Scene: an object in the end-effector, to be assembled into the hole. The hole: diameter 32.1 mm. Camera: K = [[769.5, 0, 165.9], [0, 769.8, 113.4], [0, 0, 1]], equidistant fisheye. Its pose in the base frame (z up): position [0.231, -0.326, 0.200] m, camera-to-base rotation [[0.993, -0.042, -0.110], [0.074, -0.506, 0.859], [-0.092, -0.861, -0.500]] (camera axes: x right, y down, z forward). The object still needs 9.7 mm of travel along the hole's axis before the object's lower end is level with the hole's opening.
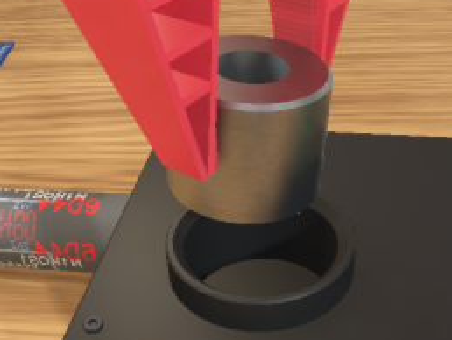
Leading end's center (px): [243, 177]
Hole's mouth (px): [260, 236]
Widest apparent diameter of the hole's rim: 156 px
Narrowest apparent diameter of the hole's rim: 99 px
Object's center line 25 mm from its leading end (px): [251, 67]
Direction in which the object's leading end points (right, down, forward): [-0.01, 0.87, 0.50]
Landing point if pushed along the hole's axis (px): [245, 214]
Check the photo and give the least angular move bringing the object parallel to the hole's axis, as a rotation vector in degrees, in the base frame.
[1, -6, 0]
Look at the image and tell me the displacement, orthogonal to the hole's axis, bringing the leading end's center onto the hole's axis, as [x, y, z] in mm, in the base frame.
[3.1, -7.4, 0.0]
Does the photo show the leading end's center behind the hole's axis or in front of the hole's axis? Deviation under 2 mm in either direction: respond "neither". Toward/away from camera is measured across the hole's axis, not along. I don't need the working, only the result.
Behind
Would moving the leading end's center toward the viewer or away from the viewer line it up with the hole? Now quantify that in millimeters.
Toward, 7.4 mm
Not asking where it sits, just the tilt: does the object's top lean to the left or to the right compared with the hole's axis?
Right
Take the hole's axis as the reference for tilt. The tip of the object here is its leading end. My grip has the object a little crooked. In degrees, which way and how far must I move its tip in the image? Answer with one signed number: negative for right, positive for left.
-5.6°
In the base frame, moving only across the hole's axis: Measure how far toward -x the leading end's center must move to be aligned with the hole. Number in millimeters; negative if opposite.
-3.1
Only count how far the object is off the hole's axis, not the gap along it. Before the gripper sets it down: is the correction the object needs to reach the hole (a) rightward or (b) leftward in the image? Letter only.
a
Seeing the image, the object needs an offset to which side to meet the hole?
The right
